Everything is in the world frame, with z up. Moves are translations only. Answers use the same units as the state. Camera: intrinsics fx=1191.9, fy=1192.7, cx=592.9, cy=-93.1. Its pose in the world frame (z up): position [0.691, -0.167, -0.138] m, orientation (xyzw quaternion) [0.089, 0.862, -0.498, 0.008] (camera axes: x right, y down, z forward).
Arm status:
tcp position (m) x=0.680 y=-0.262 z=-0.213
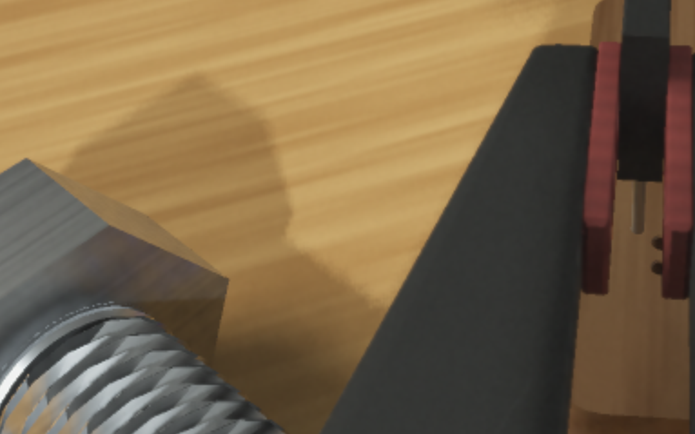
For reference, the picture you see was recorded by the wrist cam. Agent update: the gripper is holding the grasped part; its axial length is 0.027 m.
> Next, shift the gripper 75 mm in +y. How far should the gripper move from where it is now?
x=0.000 y=0.075 z=0.000

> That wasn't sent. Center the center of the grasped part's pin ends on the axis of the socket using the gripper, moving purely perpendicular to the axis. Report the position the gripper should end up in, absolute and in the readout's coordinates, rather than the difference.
x=0.678 y=-0.261 z=-0.213
